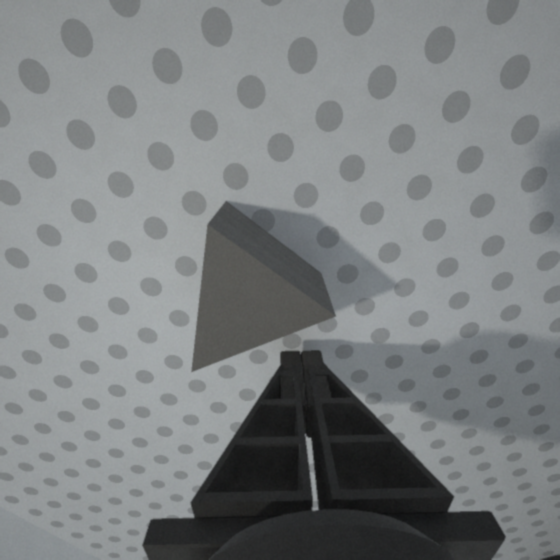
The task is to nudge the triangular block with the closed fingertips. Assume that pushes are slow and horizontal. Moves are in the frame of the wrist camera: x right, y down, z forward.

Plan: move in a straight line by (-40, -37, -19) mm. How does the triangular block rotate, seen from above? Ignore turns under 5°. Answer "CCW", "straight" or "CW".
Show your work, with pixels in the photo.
The push goes from (300, 365) to (206, 289).
In the photo, it goes mostly left.
The center of mass is at (249, 286). Projected to the push's height, it's at (250, 278).
The push's line passes below the center of mass.
Pushing left, below the center of mass, turns it clockwise.
Answer: CW

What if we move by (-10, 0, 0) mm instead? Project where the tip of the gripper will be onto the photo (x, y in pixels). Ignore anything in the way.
(278, 365)

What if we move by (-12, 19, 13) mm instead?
(275, 395)

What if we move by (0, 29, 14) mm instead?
(298, 413)

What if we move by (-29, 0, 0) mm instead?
(238, 365)
